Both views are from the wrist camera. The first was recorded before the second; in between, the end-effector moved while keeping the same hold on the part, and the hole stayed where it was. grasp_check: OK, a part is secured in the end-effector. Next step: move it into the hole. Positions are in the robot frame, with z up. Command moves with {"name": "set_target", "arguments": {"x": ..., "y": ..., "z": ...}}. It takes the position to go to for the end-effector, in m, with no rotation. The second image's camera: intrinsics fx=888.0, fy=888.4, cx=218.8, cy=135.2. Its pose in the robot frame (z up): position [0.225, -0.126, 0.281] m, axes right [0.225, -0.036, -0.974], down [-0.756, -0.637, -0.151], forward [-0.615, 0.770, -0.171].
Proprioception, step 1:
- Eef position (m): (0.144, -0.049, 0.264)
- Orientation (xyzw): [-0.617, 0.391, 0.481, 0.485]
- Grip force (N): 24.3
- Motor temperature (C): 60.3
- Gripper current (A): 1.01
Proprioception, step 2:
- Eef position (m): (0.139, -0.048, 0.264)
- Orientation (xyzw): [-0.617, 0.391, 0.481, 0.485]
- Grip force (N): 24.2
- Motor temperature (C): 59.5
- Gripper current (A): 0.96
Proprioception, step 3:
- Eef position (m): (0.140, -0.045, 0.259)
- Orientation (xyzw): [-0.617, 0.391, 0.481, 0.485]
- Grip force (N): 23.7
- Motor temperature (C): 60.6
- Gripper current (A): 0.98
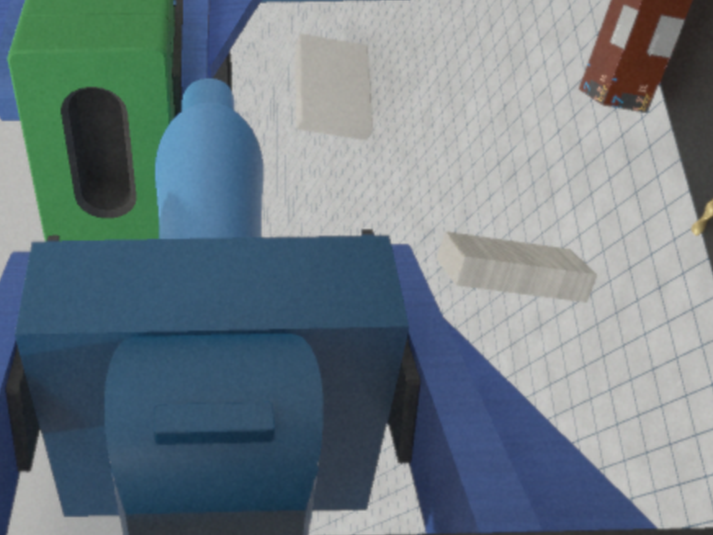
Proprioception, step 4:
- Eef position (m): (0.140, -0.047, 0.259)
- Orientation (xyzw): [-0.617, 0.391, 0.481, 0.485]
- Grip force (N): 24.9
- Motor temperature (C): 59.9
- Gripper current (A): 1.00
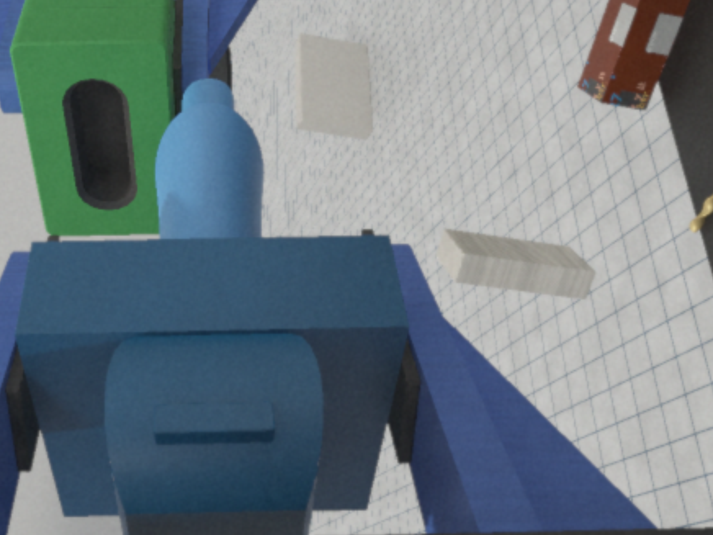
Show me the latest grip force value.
24.9 N

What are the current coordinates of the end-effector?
(0.140, -0.047, 0.259)

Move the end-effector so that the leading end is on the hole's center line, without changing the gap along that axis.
{"name": "set_target", "arguments": {"x": 0.132, "y": -0.047, "z": 0.275}}

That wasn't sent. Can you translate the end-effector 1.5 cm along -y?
{"name": "set_target", "arguments": {"x": 0.140, "y": -0.062, "z": 0.259}}

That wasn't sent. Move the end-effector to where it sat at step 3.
{"name": "set_target", "arguments": {"x": 0.140, "y": -0.045, "z": 0.259}}
